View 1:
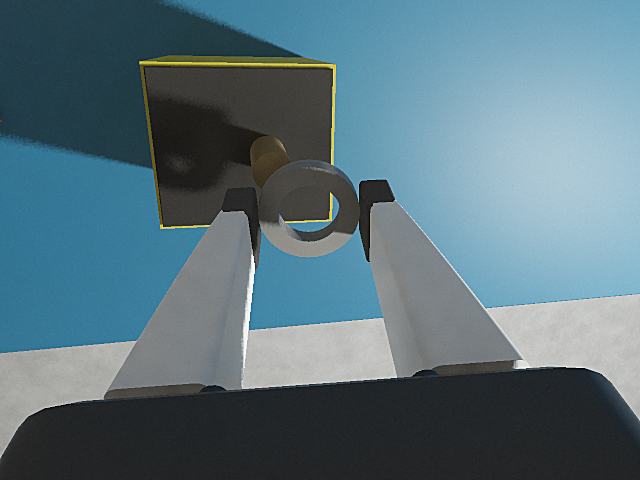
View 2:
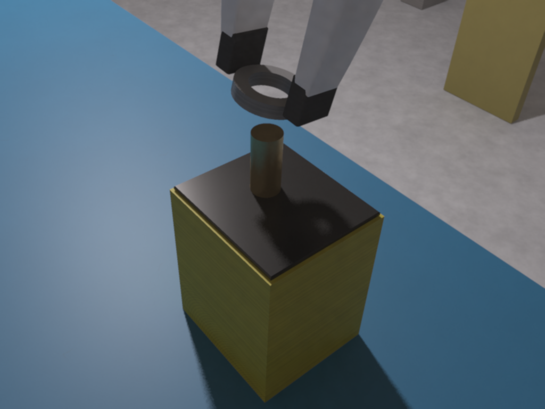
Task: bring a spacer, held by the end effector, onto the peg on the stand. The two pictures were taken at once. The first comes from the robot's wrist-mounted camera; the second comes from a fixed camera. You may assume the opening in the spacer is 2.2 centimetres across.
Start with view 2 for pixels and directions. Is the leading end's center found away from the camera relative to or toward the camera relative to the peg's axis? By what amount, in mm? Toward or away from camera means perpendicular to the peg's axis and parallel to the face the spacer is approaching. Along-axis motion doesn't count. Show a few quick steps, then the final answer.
View 2: leading end at (268, 98), peg at (267, 132)
View 1: leading end at (308, 205), peg at (273, 172)
Let g be the gap along the axis, d the offset away from view 2's camera, and s the offset to the right in view 2
s ≈ 0.2 mm
In view 2 it looks 15.5 mm out along the axis: 0.83 g + 0.56 d = 15.5
In view 1 it looks 14.7 mm out along the axis: 0.26 g + 0.79 d + 0.55 s = 14.7
Solving: g = 8.0 mm, d = 15.8 mm
=> 15.8 mm away

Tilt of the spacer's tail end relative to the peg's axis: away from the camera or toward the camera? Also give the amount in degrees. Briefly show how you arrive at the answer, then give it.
Leading end at (268, 98)
10 mm back along its center line: (273, 79)
If it were straight, that would be at (269, 78)
The difference has a component of 0.1 px away from the camera
At about 1.11 px/mm, that's 0.1 / 1.11 = 0.1 mm
Its tail end leans asin(0.1 / 10) = 1° that way, so its leading end points toward the camera
=> 1° away

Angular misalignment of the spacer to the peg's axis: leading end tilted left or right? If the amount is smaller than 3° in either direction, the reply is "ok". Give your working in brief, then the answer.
Leading end at (268, 98)
10 mm back along its center line: (273, 79)
If it were straight, that would be at (269, 78)
The difference has a component of 4.2 px right
At about 2.24 px/mm, that's 4.2 / 2.24 = 1.9 mm
Its tail end leans asin(1.9 / 10) = 11° that way, so its leading end points left
=> Left

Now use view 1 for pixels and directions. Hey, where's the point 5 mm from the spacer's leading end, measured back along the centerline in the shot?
(309, 211)

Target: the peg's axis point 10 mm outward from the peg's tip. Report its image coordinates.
(275, 179)

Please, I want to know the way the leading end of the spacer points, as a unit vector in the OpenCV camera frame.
[-0.06, -0.52, 0.85]

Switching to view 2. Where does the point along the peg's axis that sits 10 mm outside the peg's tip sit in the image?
(267, 113)

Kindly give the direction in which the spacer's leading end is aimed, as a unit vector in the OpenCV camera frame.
[-0.22, 0.74, 0.64]

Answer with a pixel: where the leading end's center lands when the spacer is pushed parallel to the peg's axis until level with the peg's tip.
(268, 113)

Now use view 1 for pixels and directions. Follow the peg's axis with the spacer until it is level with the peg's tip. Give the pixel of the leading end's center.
(305, 198)
